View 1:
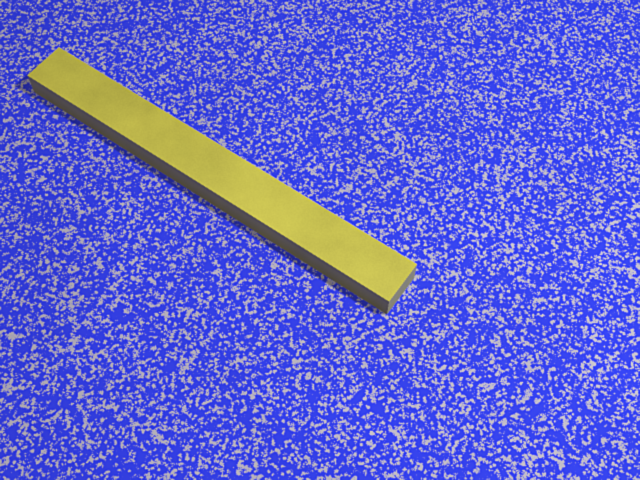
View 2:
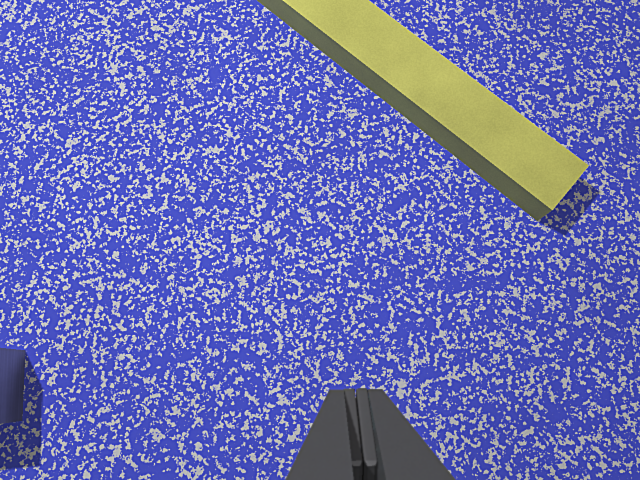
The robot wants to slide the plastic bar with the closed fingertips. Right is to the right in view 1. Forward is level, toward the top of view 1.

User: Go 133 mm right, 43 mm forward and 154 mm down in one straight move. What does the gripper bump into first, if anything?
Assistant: The table
